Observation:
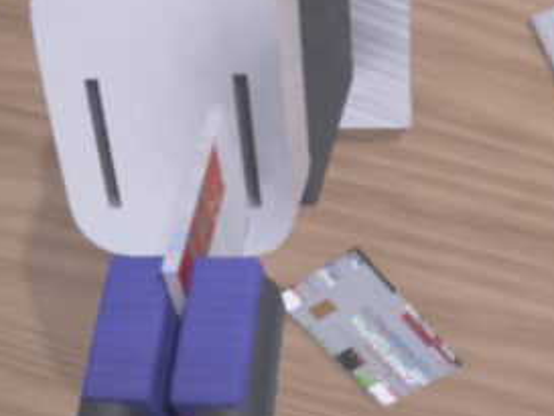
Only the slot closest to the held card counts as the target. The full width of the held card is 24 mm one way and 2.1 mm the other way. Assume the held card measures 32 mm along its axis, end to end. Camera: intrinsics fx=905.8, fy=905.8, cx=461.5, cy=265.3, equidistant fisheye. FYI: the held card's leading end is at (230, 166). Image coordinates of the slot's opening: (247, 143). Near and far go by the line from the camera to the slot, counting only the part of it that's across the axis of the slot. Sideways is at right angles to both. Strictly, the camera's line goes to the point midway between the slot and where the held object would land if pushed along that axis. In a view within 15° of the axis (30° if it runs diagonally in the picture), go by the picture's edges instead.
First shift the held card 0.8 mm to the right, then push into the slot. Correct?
Not yet. Swing the held card's tail end 7 degrees to the left and 12 degrees nearer to the camera, pivoting on its leading end. Then make that move, and guide it straight in.
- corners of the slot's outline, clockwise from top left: (231, 73), (247, 73), (262, 208), (247, 207)
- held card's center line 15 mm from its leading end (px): (212, 237)
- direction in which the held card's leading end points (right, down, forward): [0.00, -0.75, 0.67]
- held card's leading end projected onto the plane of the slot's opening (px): (243, 139)
